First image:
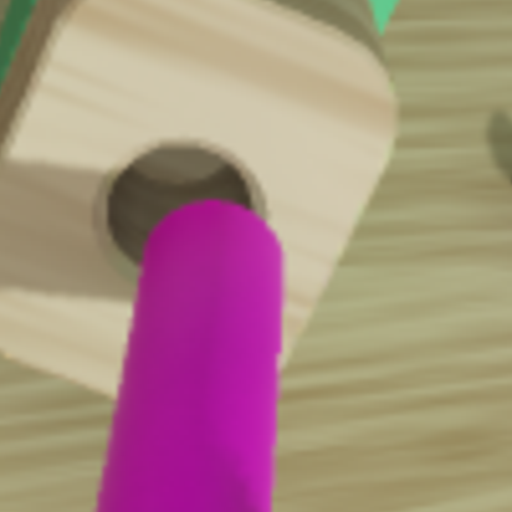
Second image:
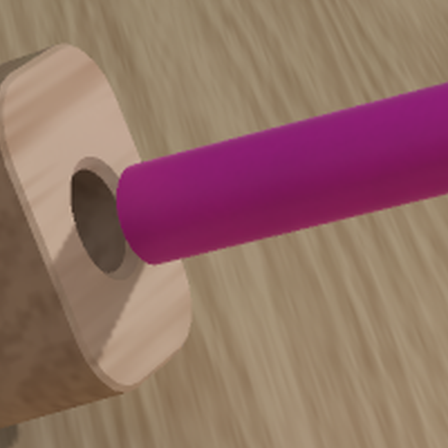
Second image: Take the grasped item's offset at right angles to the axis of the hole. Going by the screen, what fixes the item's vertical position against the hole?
Bring it higher

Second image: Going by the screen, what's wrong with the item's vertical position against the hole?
It's low

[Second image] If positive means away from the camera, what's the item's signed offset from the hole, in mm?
+3.3 mm

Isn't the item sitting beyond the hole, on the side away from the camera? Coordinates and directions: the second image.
Yes

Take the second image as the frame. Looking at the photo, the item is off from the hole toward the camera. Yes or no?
No

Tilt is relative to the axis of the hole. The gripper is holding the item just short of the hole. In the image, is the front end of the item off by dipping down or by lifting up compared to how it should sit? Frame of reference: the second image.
up

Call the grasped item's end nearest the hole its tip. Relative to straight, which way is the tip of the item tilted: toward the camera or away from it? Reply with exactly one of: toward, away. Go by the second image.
away

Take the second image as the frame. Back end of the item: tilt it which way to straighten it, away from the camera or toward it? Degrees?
Away from the camera, 4°
